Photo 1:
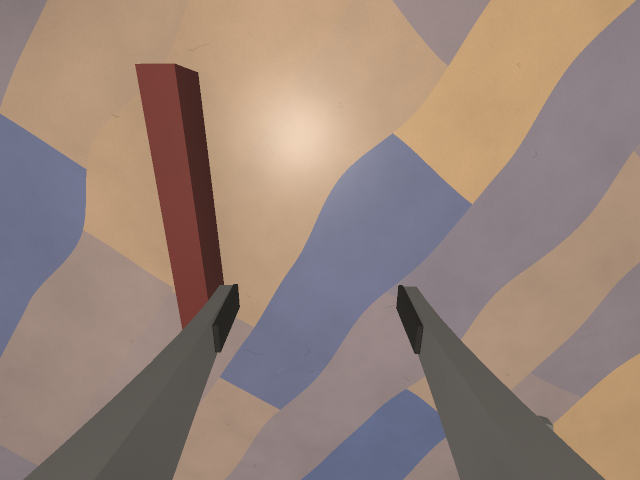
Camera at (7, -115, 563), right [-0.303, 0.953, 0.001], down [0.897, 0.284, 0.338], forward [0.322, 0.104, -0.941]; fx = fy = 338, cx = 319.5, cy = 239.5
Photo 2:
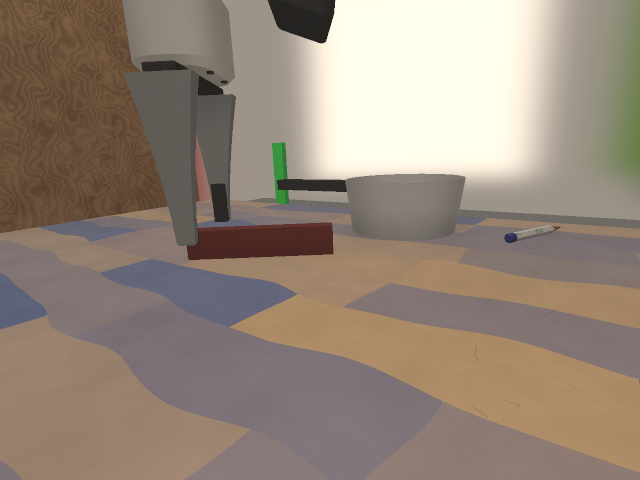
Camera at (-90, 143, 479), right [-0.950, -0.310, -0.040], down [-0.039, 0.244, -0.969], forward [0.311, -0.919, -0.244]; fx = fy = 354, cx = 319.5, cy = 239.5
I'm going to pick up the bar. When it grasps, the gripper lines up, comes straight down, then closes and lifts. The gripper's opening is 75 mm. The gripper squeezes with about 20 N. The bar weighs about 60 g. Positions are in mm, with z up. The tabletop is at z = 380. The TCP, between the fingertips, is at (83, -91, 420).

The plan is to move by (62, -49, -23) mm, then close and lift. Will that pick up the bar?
Yes.

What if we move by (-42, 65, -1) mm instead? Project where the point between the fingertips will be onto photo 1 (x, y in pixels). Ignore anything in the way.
(480, 255)

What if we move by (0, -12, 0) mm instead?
(294, 289)
